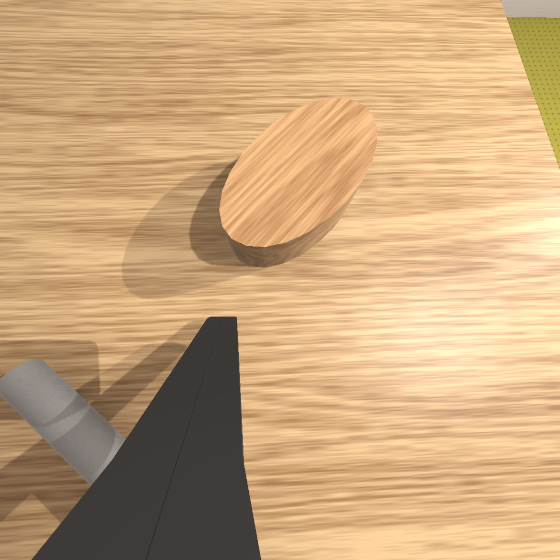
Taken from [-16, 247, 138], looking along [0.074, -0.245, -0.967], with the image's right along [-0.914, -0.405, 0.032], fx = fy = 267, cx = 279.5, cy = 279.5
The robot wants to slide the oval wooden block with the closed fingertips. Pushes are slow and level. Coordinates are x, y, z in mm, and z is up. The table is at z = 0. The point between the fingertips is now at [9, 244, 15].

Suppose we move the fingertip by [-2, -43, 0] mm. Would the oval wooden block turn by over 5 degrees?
No.

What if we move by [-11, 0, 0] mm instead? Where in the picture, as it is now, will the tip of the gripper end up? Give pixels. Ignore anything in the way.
[245, 330]

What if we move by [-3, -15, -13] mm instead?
[246, 299]

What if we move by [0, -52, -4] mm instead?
[270, 228]

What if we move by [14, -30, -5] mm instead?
[227, 255]
